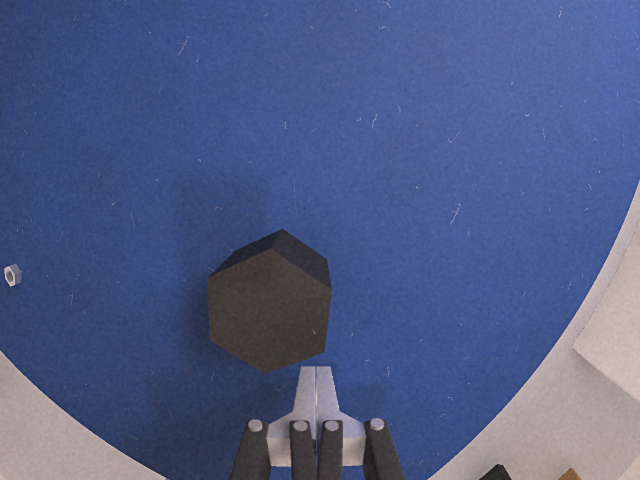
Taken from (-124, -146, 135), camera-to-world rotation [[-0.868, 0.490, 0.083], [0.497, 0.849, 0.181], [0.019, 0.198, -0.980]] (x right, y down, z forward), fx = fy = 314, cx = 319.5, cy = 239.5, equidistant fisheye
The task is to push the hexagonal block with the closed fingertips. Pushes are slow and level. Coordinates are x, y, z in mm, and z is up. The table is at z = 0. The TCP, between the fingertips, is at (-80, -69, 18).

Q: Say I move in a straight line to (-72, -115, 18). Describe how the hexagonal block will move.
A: It slides, and turns clockwise by about 40° (seen from above).
